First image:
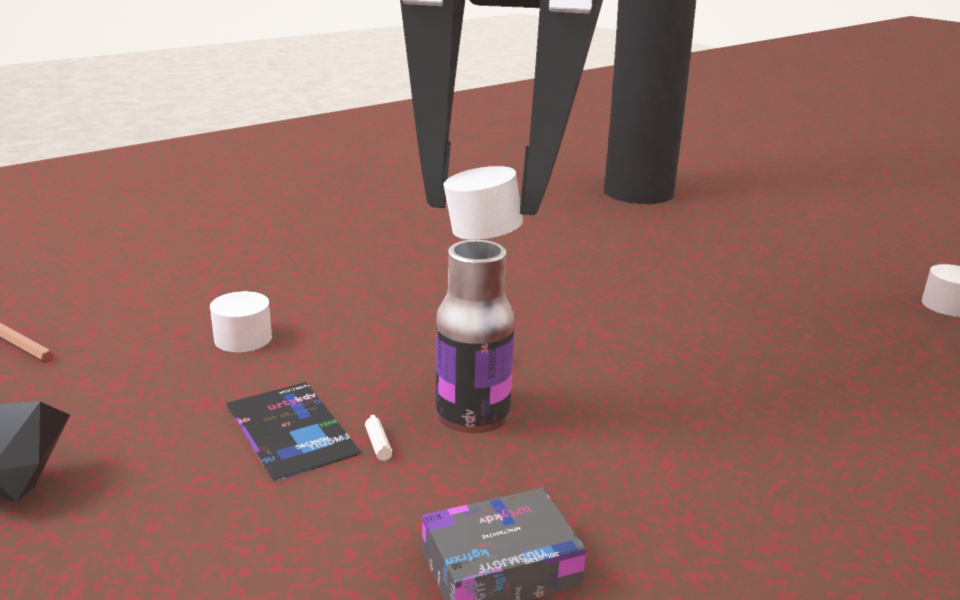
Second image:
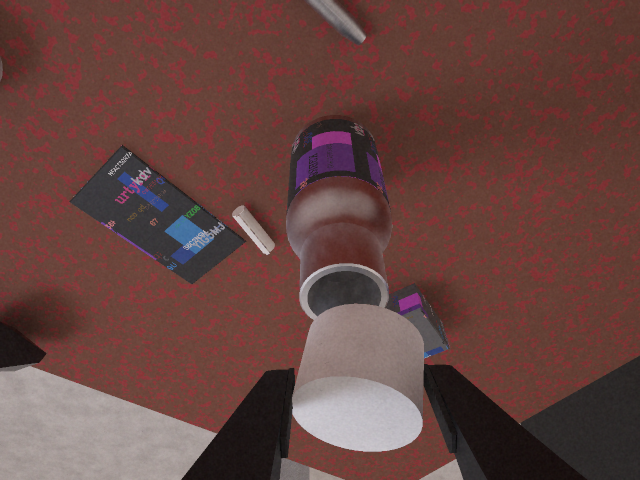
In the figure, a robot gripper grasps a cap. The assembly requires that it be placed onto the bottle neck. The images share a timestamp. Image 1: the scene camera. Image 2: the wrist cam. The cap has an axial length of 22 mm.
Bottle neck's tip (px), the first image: [477, 250]
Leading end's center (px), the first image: [488, 226]
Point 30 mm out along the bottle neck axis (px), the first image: [479, 187]
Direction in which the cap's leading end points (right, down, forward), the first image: [0.16, 0.89, 0.42]
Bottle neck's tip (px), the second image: [344, 298]
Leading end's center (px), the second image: [365, 343]
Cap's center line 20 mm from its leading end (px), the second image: [356, 408]
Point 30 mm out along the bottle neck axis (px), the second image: [350, 386]
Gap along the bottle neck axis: 13.6 mm
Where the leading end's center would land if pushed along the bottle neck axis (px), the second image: [361, 307]
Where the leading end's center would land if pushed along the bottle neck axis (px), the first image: [487, 254]
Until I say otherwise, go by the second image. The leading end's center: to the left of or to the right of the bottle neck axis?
Right
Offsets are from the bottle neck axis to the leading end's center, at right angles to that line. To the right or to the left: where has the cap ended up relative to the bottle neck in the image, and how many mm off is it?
To the right, 4.8 mm
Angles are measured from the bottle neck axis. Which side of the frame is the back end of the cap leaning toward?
Left
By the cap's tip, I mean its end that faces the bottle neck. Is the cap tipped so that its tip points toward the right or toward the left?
Its tip points toward the right.
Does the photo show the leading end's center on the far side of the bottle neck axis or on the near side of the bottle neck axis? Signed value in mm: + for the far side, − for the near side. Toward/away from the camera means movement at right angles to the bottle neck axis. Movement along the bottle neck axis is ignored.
4.3
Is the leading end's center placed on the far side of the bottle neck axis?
Yes
